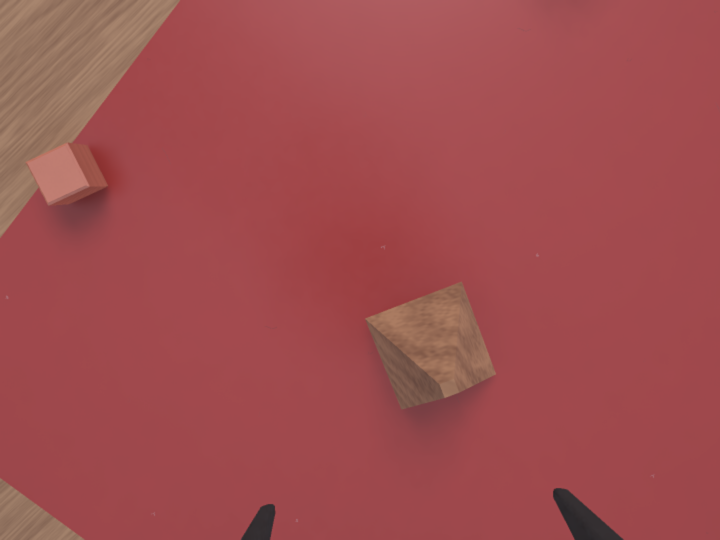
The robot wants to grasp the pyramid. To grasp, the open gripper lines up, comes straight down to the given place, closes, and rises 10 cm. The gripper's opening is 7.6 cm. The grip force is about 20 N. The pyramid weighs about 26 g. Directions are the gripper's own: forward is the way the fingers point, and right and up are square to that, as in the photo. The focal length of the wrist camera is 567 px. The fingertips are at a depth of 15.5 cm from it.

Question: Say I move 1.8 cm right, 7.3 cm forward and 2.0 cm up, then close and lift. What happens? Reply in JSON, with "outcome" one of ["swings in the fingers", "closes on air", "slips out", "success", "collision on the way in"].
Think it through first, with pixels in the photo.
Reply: Open fingertips: (342, 354) and (535, 343)
Their height above the table: 3.6 cm
Way in: clear.
The fingers overlap it by 0.9 cm from their tips.
They meet a corner or a slope.
That's too steep for friction to hold.
Answer: {"outcome": "slips out"}
